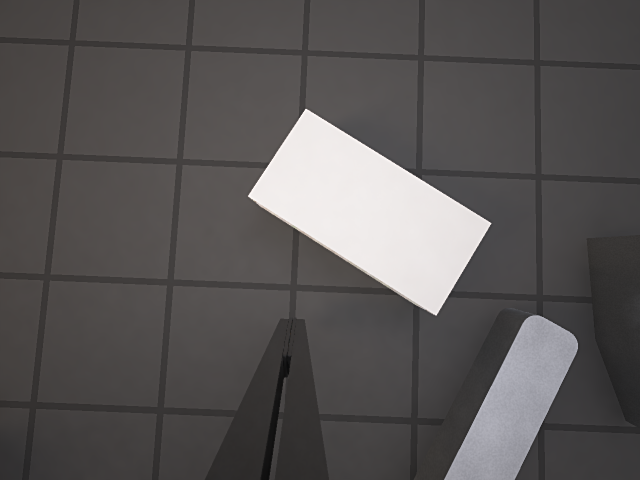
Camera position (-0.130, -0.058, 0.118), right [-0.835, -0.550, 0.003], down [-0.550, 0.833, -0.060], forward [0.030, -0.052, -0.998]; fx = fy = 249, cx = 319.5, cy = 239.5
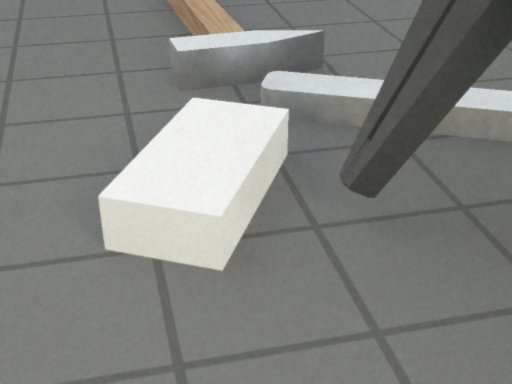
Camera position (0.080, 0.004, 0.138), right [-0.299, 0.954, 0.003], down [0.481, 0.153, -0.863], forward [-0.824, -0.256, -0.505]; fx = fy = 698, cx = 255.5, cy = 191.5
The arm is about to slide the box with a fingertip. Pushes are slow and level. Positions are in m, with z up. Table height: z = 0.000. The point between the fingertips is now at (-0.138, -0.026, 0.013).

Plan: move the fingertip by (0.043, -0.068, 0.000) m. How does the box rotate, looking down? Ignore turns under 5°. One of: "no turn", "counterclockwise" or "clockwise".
clockwise

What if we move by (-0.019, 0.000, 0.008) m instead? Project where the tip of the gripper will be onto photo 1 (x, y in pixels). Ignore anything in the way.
(331, 361)

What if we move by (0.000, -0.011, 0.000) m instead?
(308, 304)
